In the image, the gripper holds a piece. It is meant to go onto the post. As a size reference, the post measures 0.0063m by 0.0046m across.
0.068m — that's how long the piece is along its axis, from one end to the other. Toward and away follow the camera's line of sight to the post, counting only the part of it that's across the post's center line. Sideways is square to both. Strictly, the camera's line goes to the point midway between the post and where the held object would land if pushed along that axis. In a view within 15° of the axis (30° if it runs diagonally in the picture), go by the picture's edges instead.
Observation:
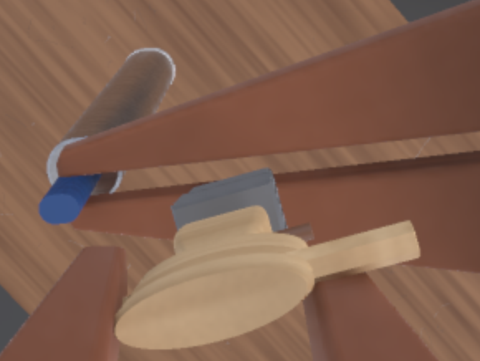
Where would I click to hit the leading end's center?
(239, 212)
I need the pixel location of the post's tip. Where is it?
(58, 209)
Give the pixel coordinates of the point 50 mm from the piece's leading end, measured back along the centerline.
(222, 270)
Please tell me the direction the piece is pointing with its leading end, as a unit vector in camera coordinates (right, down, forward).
[0.07, -0.15, 0.99]
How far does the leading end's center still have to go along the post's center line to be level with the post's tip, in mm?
1.4 mm
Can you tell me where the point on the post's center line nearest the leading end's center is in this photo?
(57, 212)
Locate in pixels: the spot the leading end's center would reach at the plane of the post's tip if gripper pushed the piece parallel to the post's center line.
(239, 209)
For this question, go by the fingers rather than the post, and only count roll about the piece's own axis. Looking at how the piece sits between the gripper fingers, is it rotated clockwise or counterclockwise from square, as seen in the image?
Counterclockwise
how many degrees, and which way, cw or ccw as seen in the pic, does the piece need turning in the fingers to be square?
16° cw
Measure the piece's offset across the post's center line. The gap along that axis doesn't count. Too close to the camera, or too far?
Too close.
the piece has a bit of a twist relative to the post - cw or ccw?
ccw
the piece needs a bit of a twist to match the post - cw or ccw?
cw
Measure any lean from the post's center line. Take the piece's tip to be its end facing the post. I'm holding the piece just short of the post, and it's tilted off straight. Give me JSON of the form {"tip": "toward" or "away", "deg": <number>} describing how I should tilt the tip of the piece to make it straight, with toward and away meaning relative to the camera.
{"tip": "toward", "deg": 11}
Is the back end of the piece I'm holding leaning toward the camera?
Yes.
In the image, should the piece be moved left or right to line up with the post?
Left
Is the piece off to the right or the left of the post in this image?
The right
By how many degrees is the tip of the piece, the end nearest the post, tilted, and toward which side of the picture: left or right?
4° to the right
